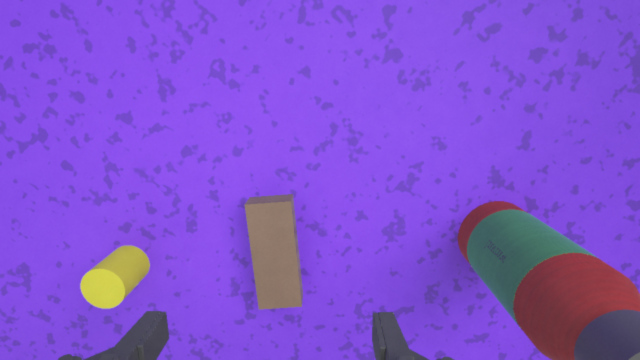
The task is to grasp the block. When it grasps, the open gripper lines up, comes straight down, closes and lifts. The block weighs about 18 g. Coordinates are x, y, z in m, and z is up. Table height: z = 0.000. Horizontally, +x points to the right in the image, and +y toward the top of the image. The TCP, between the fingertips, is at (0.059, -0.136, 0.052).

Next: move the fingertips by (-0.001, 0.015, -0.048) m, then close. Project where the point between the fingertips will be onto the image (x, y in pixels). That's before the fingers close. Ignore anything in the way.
(279, 249)

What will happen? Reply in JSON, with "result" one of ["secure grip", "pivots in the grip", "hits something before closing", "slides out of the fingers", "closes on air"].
{"result": "secure grip"}

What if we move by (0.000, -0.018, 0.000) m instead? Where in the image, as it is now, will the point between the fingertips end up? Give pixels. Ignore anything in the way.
(271, 359)

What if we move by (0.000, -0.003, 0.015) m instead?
(265, 354)
